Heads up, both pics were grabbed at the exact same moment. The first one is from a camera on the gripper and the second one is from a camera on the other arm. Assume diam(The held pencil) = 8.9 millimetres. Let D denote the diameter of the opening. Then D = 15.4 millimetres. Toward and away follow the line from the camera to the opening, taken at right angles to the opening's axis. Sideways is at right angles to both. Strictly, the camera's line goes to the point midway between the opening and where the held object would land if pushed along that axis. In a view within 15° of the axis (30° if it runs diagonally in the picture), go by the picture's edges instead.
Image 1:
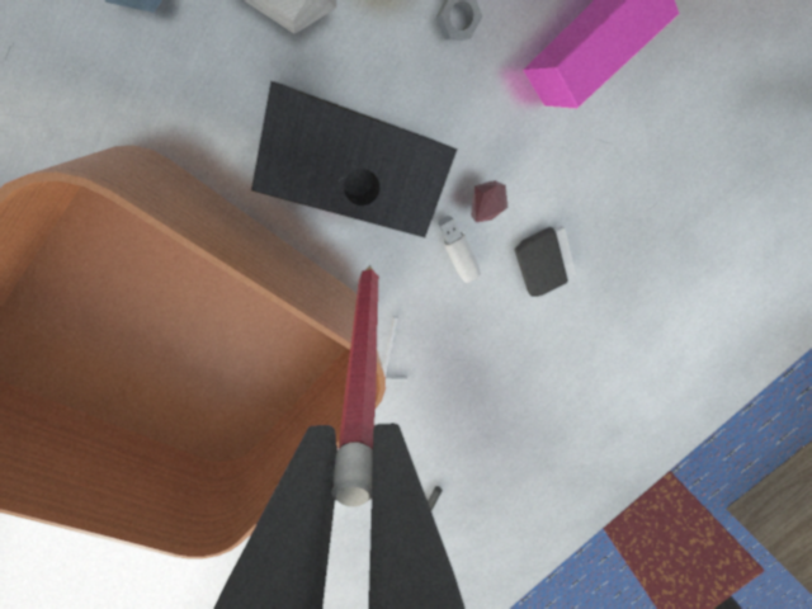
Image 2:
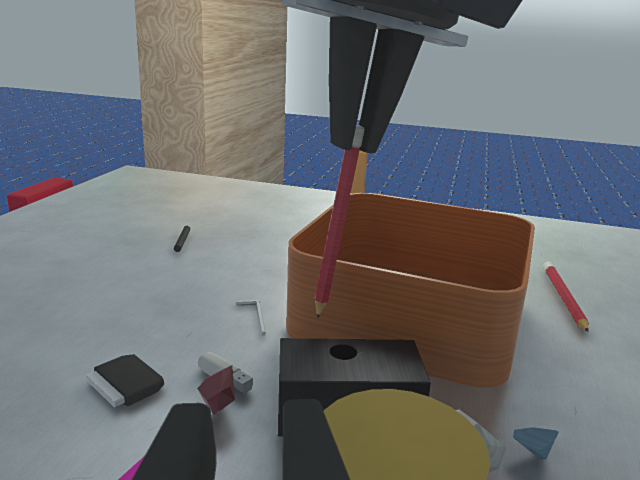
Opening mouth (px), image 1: [362, 187]
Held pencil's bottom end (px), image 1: [369, 266]
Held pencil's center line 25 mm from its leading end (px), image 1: [367, 292]
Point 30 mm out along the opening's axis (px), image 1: [372, 205]
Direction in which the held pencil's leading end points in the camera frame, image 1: [-0.04, -0.51, 0.86]
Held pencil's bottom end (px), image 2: [317, 317]
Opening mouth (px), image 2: [343, 351]
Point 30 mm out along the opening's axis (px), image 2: [346, 303]
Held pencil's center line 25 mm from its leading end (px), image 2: [325, 278]
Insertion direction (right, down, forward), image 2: [-0.05, 0.93, 0.36]
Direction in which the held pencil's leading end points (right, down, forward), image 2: [-0.19, 0.95, 0.26]
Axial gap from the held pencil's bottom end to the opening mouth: 2.6 mm
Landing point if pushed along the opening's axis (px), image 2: [317, 321]
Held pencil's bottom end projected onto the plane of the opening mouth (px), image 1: [368, 264]

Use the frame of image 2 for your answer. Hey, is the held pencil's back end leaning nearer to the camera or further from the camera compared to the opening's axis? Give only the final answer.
Further

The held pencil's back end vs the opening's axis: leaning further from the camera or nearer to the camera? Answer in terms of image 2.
Further

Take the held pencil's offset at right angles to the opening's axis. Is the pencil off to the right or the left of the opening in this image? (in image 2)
The left

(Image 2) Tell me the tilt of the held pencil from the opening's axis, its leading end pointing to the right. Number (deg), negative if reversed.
-8

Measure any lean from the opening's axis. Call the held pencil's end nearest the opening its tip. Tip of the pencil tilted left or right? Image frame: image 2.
Left

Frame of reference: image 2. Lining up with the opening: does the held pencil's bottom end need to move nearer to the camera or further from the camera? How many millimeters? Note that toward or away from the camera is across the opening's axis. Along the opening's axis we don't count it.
30.8 mm nearer
